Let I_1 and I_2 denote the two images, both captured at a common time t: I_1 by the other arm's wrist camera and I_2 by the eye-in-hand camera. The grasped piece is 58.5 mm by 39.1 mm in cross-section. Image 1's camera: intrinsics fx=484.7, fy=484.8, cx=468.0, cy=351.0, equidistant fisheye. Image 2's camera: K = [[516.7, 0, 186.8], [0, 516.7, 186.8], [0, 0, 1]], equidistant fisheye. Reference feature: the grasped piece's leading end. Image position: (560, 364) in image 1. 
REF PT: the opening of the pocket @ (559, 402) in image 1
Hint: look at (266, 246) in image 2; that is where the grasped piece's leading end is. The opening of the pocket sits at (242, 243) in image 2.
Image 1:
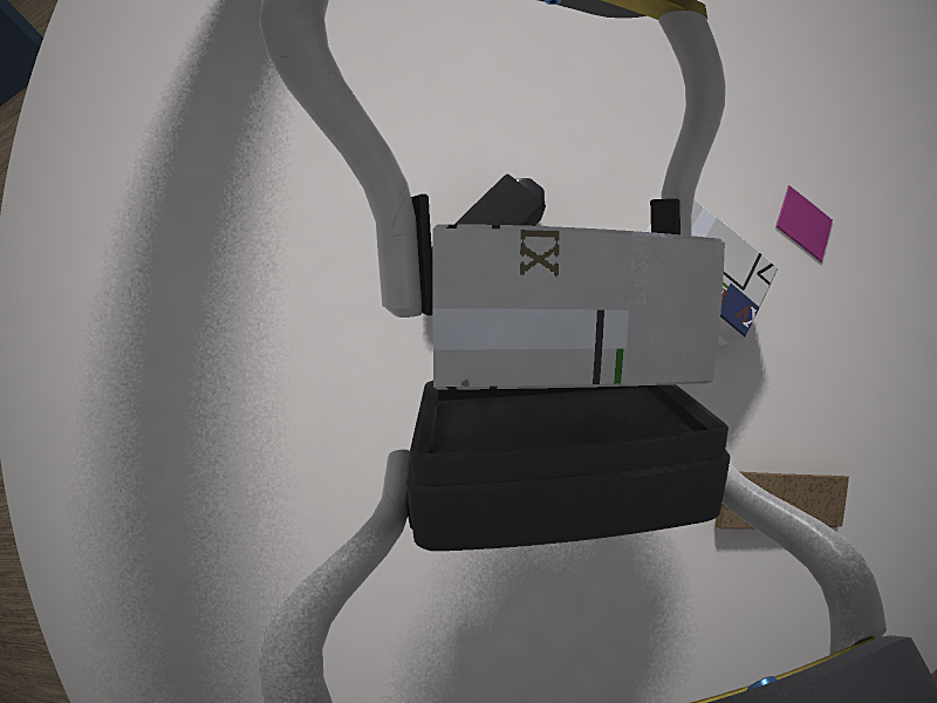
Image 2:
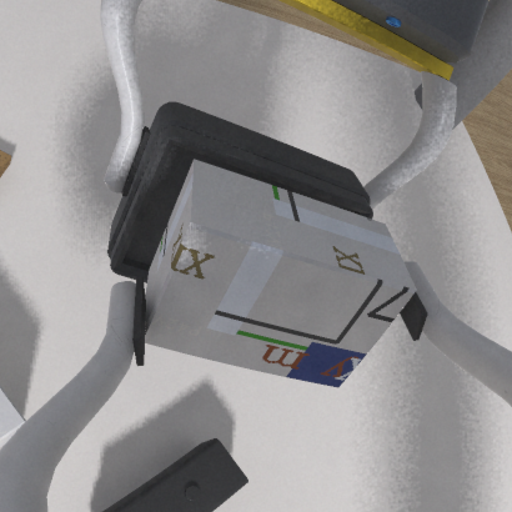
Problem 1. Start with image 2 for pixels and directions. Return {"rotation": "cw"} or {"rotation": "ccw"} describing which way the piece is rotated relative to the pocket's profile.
{"rotation": "ccw"}
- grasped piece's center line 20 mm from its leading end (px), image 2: (273, 293)
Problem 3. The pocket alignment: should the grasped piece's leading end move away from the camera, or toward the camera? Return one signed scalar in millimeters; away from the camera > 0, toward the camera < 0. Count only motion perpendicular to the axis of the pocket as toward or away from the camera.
+6.3
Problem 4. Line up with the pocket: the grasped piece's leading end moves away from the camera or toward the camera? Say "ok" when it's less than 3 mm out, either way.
away
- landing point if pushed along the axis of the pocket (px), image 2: (259, 221)
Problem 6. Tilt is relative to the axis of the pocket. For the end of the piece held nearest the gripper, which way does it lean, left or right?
left
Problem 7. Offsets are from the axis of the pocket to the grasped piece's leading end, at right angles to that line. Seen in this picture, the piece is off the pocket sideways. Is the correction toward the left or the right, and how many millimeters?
Toward the left, 6.7 mm
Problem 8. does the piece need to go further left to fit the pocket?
yes
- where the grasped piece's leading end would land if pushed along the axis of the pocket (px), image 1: (560, 416)
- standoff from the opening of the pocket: 12.9 mm
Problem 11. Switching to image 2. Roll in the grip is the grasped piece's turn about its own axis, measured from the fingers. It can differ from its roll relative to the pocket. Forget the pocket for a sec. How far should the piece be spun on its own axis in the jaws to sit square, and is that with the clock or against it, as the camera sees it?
21 degrees against the clock
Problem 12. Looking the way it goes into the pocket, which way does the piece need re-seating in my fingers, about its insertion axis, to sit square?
Counterclockwise
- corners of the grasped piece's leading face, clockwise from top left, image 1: (436, 348), (640, 347), (708, 383), (437, 389)
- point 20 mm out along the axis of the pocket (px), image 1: (558, 326)
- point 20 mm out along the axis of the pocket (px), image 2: (251, 284)
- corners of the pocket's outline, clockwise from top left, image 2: (173, 147), (363, 216), (295, 316), (121, 267)
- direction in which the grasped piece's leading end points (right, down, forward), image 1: [-0.01, 0.98, 0.21]
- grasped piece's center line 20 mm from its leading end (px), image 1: (564, 277)
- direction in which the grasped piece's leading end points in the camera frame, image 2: [0.03, -0.50, 0.86]
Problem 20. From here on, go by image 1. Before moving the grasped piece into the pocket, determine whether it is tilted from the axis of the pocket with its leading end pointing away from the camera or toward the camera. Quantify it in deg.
toward, 3°
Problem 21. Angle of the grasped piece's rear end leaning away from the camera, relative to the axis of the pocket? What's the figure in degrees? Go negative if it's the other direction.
+3
